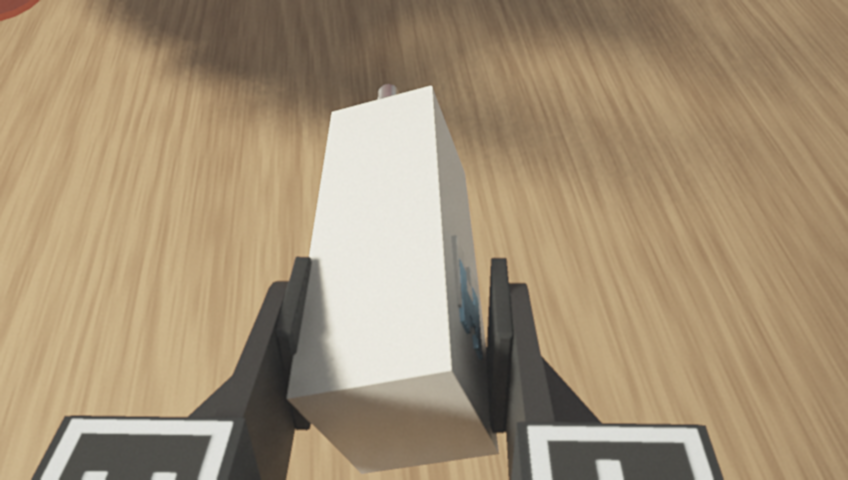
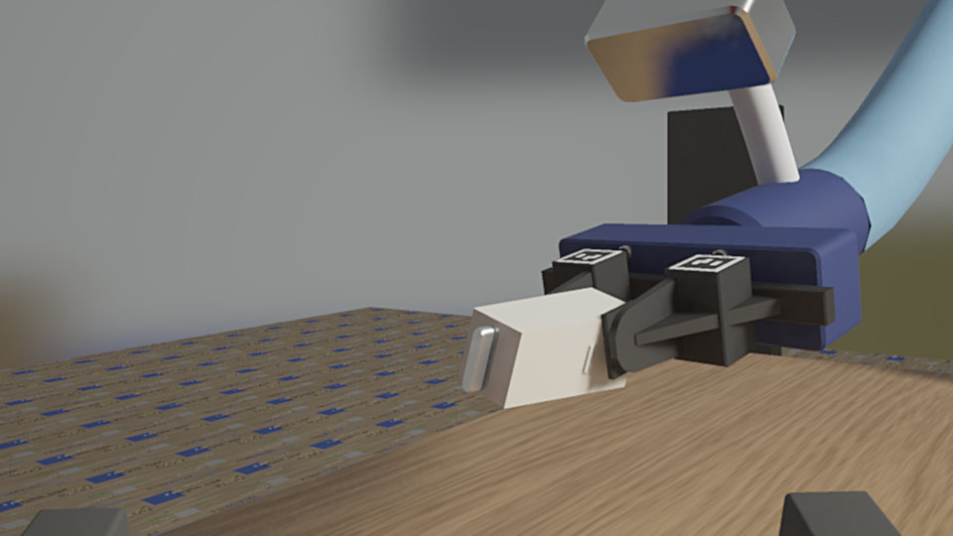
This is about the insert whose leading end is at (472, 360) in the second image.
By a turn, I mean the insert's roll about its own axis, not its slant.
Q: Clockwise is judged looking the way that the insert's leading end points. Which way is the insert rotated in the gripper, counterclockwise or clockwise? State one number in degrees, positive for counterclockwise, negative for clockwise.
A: 16
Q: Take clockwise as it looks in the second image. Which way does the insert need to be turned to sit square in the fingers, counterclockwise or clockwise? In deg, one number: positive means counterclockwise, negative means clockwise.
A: 16
